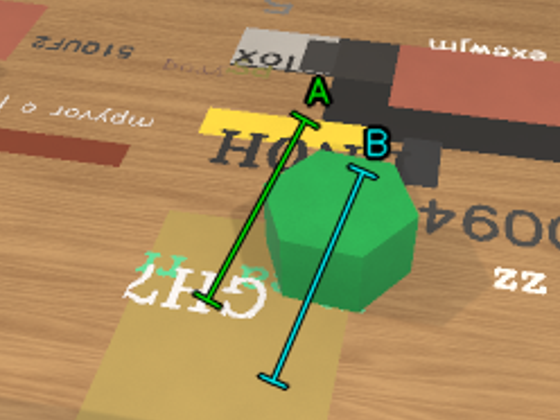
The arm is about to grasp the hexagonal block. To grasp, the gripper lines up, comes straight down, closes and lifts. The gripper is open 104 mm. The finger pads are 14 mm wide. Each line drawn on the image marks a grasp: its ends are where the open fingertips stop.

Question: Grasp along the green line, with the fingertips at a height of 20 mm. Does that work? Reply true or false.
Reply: false
